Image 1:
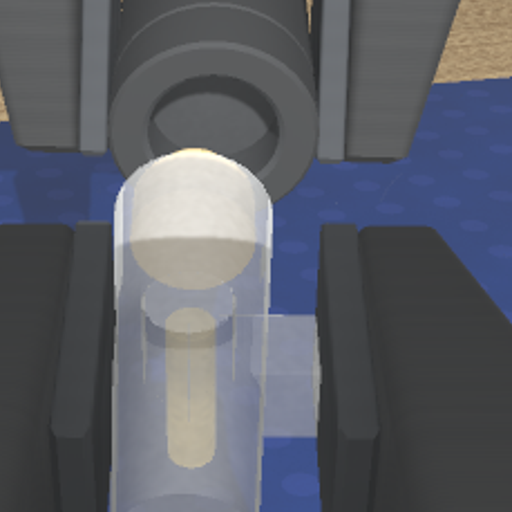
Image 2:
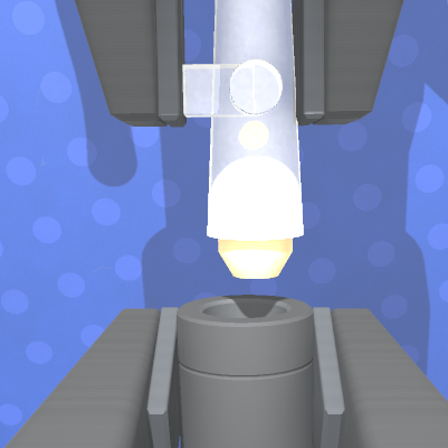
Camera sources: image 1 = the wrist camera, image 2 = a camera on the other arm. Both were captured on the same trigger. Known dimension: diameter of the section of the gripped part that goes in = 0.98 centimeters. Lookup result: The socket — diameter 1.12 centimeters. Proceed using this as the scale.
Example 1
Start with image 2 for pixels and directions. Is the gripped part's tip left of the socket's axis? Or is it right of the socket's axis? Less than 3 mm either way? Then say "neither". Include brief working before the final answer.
Tip at [255, 275], socket at [244, 307]
Gap along the axis ≈ 4.1 mm
Pushed straight in, it lands at [256, 305]
Its miss has a component of 11.2 px right
Scale that way ≈ 7.54 px/mm
Offset = 11.2 / 7.54 = 1.5 mm
Answer: neither

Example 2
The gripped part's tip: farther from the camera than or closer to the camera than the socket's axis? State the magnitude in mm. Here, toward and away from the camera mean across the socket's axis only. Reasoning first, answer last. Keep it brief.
Image 2: tip at [255, 275], socket at [244, 307]
Image 1: tip at [194, 178], socket at [213, 136]
Let g be the gap along the axis, d the offset away from image 2's camera, and s the offset to the right in image 2
s ≈ 1.5 mm
In image 2 it looks 4.3 mm out along the axis: 0.98 g + 0.21 d = 4.3
In image 1 it looks 3.5 mm out along the axis: 0.55 g + 0.84 d - 0.02 s = 3.5
Solving: g = 4.1 mm, d = 1.5 mm
Answer: Farther, 1.5 mm
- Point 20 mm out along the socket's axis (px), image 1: [211, 287]
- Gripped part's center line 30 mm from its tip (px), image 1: [187, 442]
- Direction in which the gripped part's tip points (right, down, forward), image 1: [0.00, -0.55, 0.84]
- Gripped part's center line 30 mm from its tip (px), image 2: [253, 38]
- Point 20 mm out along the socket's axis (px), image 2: [242, 152]
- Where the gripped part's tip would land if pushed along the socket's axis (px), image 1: [195, 151]

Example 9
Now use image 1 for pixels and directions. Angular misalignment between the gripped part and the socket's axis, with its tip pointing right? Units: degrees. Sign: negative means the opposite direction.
0

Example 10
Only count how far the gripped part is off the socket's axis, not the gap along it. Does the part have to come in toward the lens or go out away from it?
in
